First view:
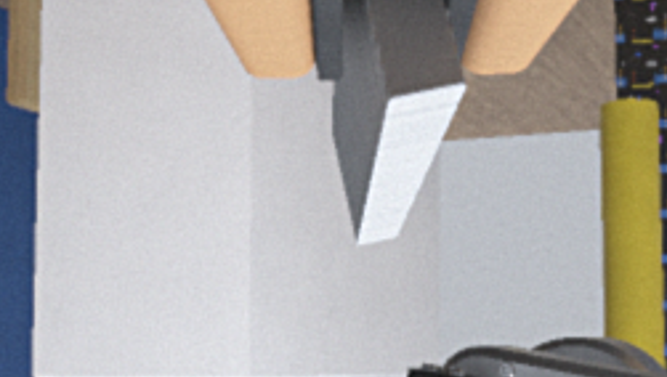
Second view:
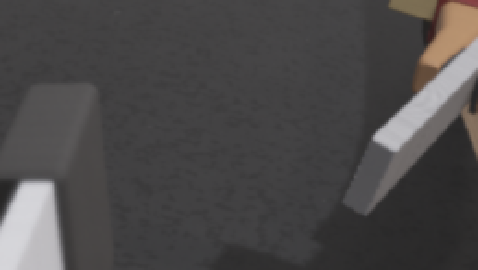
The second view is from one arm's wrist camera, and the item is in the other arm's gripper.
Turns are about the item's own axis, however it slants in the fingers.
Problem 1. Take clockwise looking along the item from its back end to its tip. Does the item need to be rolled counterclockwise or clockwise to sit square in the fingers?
Clockwise

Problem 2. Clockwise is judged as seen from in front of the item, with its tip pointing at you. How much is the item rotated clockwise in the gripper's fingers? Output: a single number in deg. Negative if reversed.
+11
